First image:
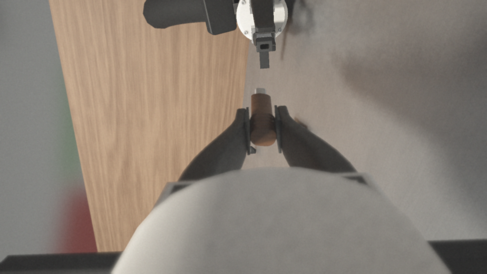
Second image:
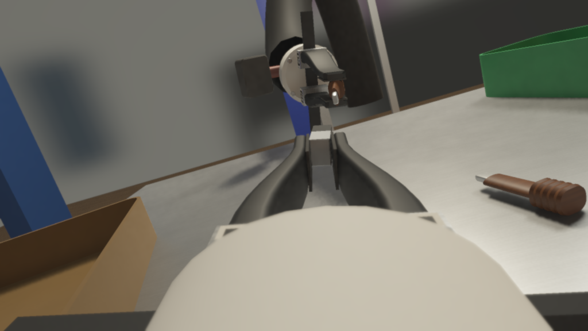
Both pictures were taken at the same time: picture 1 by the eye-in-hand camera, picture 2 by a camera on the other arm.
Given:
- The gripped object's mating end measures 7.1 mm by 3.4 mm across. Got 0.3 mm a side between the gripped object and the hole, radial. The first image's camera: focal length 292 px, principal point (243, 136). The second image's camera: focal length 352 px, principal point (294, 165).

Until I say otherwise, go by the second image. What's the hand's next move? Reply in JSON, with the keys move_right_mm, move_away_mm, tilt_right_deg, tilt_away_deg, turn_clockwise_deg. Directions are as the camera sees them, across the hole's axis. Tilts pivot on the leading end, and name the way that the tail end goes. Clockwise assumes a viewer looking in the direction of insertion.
{"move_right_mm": -3.2, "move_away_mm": 6.6, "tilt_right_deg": 0, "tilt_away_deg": 0, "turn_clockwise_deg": -9}
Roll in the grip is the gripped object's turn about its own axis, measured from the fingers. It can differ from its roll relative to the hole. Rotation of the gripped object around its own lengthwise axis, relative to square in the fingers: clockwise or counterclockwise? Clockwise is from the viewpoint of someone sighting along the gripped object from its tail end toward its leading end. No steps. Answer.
Clockwise
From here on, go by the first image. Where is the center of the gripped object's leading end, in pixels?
(260, 89)
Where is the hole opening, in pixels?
(264, 46)
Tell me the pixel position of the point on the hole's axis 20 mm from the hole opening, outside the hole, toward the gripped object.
(265, 55)
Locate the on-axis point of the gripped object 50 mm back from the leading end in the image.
(263, 134)
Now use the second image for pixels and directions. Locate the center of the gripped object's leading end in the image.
(335, 99)
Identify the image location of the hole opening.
(323, 137)
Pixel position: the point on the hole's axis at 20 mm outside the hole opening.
(325, 126)
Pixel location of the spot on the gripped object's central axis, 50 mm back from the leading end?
(336, 87)
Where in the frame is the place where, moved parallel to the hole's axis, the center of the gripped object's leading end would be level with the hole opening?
(331, 125)
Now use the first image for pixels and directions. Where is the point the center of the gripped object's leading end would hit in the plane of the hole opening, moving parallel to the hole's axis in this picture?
(258, 52)
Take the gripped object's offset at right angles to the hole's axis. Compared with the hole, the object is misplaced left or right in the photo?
Left
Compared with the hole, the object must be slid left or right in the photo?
Right
